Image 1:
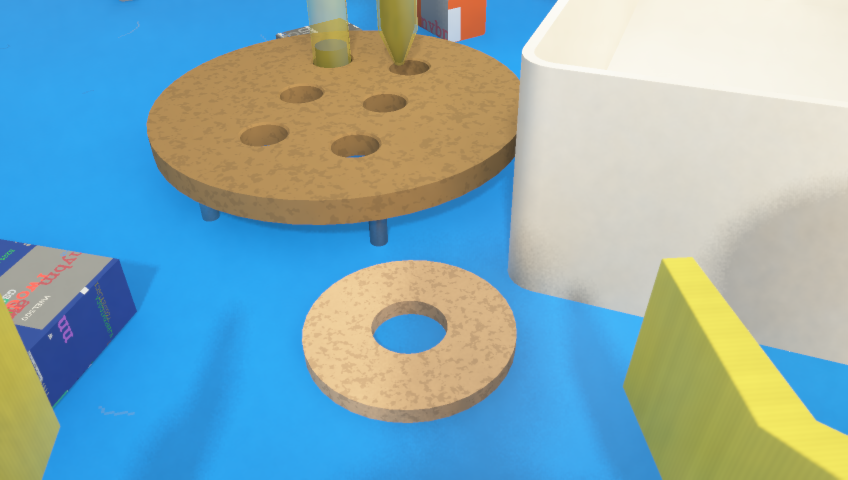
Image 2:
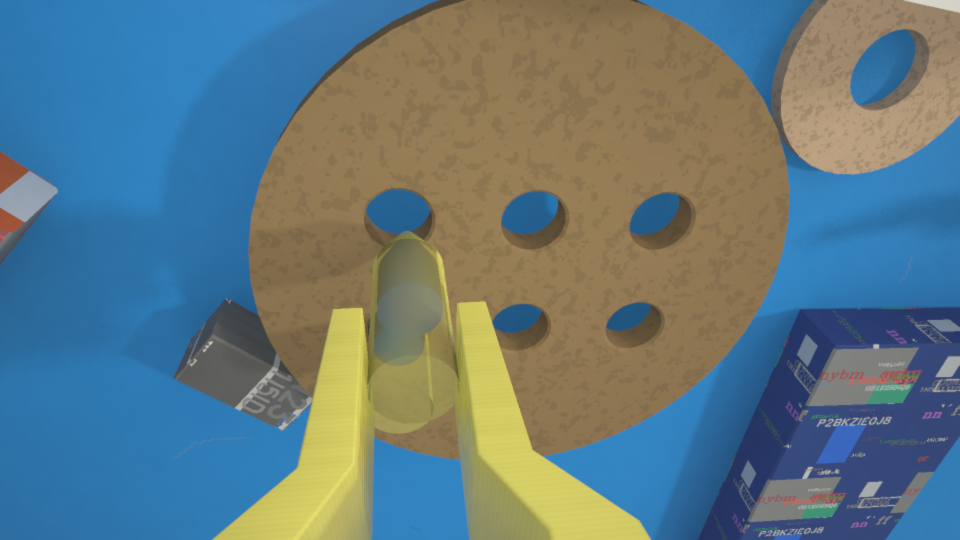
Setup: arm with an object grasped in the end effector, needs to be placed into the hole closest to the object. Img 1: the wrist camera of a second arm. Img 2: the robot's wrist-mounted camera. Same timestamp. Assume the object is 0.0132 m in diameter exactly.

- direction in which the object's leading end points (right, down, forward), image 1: [0.02, 0.80, 0.59]
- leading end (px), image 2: (407, 238)
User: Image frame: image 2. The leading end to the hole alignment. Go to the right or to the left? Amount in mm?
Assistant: left, 2 mm
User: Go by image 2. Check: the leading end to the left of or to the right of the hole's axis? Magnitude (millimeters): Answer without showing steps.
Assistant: right, 2 mm
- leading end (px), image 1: (399, 63)
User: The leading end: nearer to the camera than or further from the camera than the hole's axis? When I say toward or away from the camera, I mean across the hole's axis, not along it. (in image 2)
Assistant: further
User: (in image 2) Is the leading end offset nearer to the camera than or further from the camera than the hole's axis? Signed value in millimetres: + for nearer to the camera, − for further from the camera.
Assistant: -3
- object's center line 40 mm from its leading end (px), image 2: (413, 369)
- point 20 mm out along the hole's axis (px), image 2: (399, 275)
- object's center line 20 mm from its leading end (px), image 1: (396, 5)
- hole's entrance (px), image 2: (398, 221)
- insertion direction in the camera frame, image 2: [-0.12, -0.54, 0.83]
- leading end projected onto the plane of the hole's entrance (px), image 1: (399, 67)
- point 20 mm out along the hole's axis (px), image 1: (407, 8)
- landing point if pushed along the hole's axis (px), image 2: (406, 234)
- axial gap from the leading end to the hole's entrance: 1 mm
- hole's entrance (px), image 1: (409, 66)
